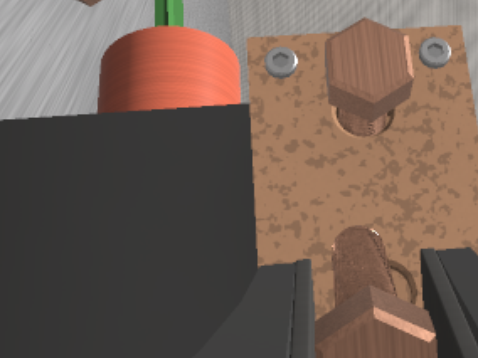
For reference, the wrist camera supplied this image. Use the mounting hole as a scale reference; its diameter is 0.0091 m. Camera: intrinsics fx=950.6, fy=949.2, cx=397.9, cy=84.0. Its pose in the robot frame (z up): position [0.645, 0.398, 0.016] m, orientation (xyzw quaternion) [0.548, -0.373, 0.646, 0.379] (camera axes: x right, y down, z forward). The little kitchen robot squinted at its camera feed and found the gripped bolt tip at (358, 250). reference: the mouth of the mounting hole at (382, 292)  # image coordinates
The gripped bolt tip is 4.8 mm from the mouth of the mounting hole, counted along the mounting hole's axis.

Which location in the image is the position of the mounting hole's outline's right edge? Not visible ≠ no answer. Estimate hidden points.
(412, 292)

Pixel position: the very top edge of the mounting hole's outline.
(383, 262)

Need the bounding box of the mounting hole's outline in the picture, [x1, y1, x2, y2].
[352, 262, 412, 322]

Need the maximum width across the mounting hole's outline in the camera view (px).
60

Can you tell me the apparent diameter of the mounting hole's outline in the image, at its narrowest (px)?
59

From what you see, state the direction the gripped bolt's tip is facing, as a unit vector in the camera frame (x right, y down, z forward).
[-0.09, -0.11, 0.99]

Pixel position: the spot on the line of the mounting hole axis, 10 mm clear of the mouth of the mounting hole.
(387, 275)

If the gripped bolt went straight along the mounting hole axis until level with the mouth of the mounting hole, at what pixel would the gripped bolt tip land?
(356, 258)

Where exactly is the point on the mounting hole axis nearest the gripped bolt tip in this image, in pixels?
(385, 284)

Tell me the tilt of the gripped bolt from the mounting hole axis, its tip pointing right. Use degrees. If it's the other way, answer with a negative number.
-1

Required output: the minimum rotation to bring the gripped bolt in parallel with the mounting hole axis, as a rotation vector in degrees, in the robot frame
[2, 0, -32]

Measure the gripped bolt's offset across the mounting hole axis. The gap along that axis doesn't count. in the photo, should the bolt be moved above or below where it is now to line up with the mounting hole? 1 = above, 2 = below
2

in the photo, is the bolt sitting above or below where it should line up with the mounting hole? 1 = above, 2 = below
1

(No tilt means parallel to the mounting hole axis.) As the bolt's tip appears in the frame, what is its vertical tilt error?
Tip tilted up

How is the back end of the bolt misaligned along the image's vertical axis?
Tilted down

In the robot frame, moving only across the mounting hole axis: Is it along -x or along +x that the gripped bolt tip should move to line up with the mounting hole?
-x

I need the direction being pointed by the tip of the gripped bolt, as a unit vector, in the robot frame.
[0.53, -0.84, 0.04]

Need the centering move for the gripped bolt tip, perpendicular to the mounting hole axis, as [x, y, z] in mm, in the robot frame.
[-5.5, 0.0, 3.5]

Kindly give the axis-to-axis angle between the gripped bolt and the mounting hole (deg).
32
